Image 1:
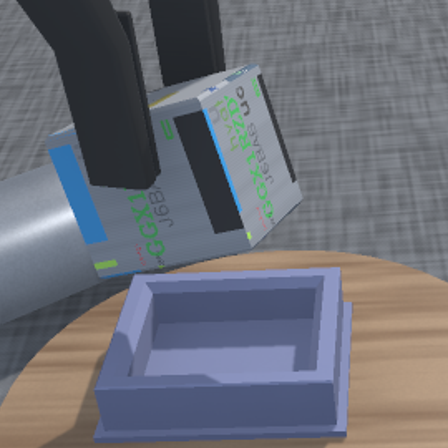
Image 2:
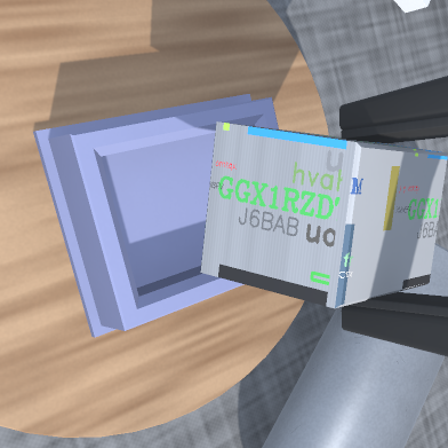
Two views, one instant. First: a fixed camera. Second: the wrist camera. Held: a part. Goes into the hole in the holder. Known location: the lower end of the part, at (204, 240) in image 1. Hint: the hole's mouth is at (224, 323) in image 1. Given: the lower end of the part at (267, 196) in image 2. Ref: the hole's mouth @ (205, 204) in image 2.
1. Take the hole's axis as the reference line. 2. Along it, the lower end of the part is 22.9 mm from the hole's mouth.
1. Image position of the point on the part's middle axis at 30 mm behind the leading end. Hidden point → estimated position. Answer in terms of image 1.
(154, 104)
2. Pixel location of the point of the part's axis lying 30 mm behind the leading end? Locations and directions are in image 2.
(394, 222)
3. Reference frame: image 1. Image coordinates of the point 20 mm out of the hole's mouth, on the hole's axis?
(212, 248)
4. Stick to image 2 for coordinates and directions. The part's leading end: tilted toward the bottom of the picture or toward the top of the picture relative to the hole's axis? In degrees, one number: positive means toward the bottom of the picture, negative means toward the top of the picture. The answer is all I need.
-11
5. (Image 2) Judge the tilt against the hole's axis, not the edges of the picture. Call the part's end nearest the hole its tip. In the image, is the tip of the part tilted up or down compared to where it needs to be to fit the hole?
up
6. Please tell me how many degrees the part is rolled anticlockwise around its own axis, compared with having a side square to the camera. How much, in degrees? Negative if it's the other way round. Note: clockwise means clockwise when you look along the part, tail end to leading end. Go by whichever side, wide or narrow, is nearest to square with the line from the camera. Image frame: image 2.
7
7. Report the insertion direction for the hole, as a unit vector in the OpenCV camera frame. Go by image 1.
[0.07, 0.83, 0.55]
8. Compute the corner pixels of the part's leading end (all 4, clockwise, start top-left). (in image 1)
(105, 278), (164, 230), (299, 203), (251, 250)
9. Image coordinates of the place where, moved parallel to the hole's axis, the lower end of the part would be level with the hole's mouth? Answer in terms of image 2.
(208, 199)
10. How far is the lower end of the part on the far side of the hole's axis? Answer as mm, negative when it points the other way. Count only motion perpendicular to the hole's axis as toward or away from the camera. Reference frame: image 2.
1
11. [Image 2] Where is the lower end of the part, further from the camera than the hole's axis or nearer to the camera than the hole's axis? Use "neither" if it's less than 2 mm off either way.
neither
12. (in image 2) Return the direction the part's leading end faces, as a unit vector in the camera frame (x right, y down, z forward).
[-0.88, -0.18, 0.44]
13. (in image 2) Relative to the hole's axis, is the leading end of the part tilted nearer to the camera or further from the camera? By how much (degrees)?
Nearer, 17°
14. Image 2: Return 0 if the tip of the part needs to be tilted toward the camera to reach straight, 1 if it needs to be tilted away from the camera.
1
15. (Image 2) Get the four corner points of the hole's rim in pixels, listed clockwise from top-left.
(105, 155), (259, 123), (286, 245), (143, 297)
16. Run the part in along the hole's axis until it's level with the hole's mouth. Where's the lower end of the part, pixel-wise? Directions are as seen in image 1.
(218, 326)
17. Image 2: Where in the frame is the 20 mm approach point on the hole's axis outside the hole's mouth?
(255, 203)
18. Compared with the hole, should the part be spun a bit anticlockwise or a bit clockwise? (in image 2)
anticlockwise
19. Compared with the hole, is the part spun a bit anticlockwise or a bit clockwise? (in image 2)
clockwise
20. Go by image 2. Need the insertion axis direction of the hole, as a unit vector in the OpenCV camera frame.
[-0.72, -0.01, 0.70]
